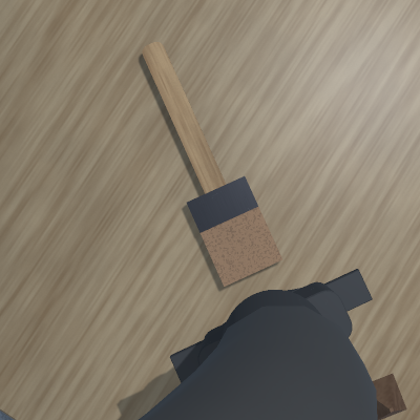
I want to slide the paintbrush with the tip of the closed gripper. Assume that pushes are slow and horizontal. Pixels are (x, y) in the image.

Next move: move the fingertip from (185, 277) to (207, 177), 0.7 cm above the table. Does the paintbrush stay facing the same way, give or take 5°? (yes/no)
yes
